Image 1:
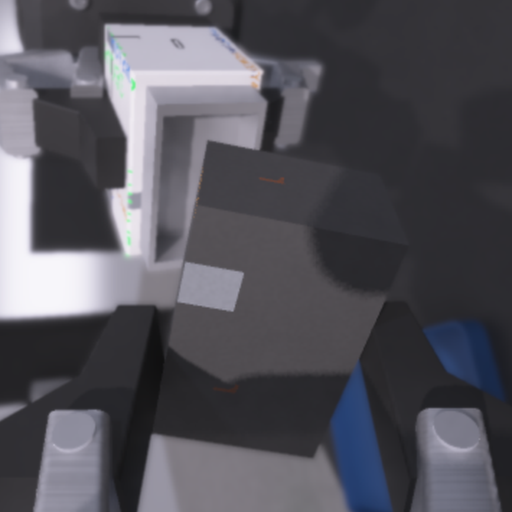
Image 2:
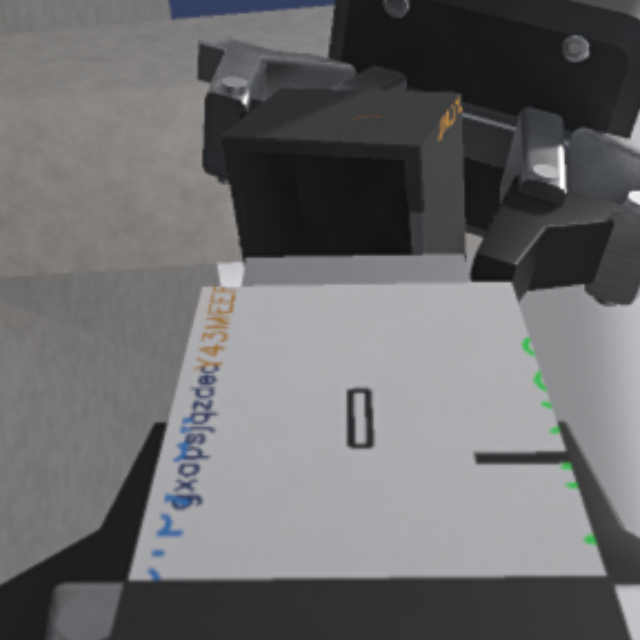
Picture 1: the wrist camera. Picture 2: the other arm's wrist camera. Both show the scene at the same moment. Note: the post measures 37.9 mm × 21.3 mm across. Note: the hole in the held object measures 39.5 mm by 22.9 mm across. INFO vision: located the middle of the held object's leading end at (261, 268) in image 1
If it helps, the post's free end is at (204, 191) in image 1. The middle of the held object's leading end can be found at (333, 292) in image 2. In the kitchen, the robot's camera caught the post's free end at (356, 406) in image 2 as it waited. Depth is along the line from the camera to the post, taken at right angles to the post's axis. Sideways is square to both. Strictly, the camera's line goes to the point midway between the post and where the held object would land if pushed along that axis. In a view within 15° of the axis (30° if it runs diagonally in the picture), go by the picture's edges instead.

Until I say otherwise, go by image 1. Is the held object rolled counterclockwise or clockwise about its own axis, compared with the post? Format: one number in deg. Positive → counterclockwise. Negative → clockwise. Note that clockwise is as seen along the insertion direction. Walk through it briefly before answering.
Across its leading end, its midline runs from (184, 254) to (337, 282)
Matched to the post, that would run from (183, 259) to (339, 277)
So it's rolled about 5° clockwise
=> -5

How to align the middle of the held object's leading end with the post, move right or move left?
Left

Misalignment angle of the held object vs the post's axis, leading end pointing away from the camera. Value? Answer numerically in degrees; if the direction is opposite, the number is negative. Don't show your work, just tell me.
12

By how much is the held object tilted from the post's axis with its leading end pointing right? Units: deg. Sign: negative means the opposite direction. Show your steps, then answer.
Leading end at (261, 268)
10 mm back along its center line: (263, 308)
If it were straight, that would be at (286, 308)
The difference has a component of 20.1 px left
At about 6.5 px/mm, that's 20.1 / 6.5 = 3.1 mm
Its tail end leans asin(3.1 / 10) = 18° that way, so its leading end points right
=> 18

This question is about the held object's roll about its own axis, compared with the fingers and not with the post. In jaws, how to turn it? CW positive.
-14°
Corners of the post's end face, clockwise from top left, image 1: (157, 104), (267, 102), (241, 260), (147, 272)
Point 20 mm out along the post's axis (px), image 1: (238, 251)
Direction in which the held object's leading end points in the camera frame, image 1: [0.02, -0.50, 0.86]
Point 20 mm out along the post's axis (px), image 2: (353, 304)
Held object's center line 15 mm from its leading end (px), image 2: (370, 240)
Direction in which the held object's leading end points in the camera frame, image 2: [-0.37, 0.49, -0.79]
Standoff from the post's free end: 24.4 mm
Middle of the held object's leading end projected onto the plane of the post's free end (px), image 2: (332, 412)
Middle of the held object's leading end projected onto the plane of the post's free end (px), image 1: (216, 194)
